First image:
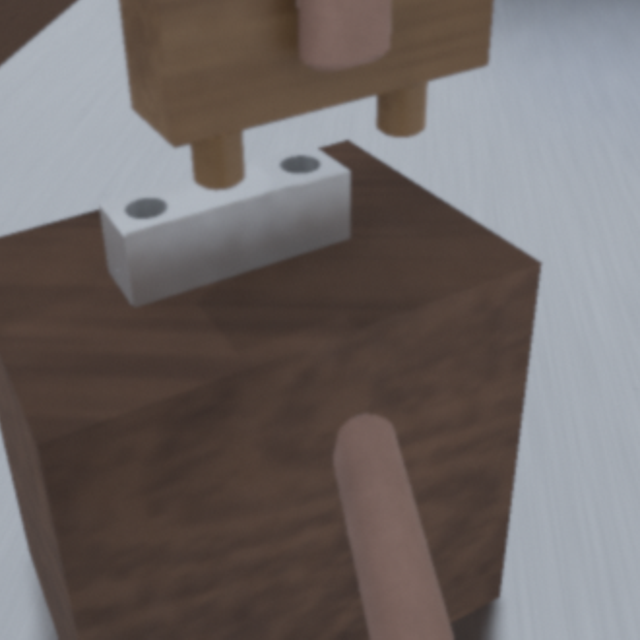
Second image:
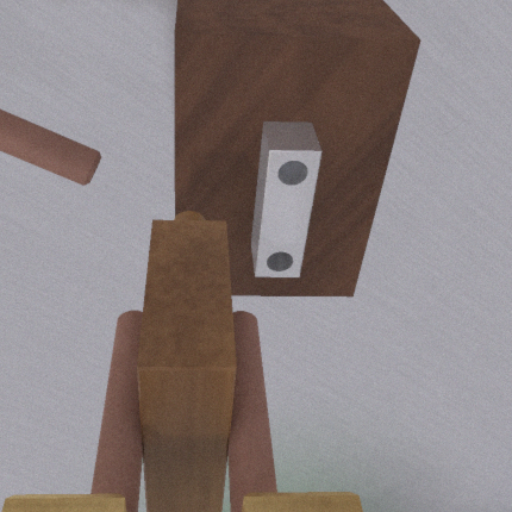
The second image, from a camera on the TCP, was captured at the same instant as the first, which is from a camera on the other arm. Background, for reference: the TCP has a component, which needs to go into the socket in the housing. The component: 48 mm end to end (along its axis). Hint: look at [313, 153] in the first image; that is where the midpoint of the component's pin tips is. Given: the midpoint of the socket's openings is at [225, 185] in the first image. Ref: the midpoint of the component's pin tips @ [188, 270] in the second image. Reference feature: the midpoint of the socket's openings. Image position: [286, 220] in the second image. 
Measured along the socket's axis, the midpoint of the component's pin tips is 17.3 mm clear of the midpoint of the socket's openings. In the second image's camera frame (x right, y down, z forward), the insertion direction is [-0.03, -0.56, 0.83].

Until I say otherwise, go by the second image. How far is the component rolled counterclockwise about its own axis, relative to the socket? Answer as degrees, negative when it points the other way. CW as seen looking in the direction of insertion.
0

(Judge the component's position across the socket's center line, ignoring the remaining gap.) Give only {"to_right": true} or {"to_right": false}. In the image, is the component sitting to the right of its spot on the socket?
{"to_right": false}

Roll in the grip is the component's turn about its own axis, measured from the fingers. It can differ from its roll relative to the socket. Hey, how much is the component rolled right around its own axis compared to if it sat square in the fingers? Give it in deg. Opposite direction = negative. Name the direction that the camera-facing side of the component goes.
0
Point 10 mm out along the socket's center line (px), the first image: [222, 138]
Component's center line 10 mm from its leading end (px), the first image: [312, 94]
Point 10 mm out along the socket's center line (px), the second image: [291, 243]
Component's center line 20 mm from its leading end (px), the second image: [187, 333]
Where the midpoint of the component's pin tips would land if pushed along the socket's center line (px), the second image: [189, 226]
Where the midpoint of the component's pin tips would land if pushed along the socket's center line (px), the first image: [315, 247]
